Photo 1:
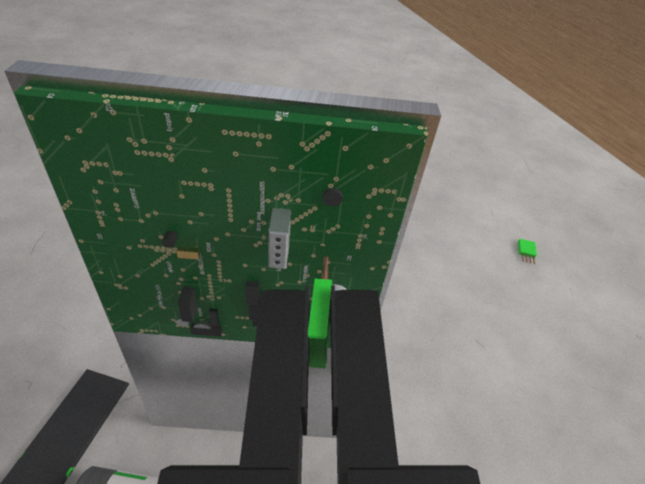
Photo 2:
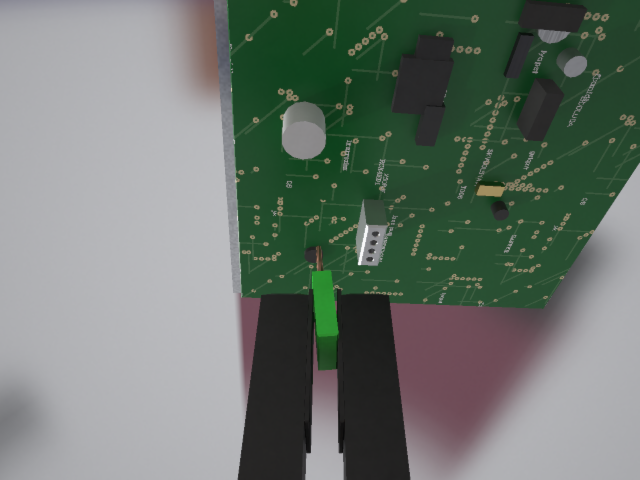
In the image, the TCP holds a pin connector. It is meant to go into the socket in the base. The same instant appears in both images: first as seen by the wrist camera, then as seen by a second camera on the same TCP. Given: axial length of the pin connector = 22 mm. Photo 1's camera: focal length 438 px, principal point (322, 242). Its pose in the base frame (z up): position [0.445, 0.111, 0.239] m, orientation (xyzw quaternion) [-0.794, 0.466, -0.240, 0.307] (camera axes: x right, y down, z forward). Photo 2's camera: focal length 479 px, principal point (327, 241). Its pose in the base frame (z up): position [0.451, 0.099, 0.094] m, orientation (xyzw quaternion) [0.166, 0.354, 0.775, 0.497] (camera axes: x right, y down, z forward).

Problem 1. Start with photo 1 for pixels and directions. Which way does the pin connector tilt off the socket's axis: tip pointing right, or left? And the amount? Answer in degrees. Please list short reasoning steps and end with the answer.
Tip at (326, 269)
20 mm back along its center line: (318, 344)
If it were straight, that would be at (323, 345)
The difference has a component of 5.7 px left
At about 5.09 px/mm, that's 5.7 / 5.09 = 1.1 mm
Its back end leans asin(1.1 / 20) = 3° that way, so its tip points right
Answer: 3° right
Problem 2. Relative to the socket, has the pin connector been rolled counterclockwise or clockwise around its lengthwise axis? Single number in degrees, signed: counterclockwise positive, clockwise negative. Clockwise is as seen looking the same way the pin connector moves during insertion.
+5
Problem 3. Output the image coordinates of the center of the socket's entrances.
(277, 251)
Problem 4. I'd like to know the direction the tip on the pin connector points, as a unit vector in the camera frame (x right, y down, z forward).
[0.08, -0.69, 0.72]
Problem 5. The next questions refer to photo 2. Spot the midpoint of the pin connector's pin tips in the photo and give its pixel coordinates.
(318, 260)
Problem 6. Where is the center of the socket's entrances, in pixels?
(372, 247)
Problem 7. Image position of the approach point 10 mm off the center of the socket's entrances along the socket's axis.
(377, 283)
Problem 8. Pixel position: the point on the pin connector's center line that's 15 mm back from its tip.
(324, 320)
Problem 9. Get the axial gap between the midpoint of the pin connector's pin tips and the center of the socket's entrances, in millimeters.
4.4
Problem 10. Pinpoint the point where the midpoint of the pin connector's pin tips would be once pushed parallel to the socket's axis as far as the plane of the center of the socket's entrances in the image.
(318, 245)
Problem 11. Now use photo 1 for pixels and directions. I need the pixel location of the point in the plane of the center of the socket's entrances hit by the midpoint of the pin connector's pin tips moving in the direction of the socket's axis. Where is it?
(326, 255)
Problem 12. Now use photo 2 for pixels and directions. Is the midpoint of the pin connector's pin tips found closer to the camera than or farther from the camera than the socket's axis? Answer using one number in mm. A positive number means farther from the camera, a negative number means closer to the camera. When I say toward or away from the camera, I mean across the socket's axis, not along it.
-1.8
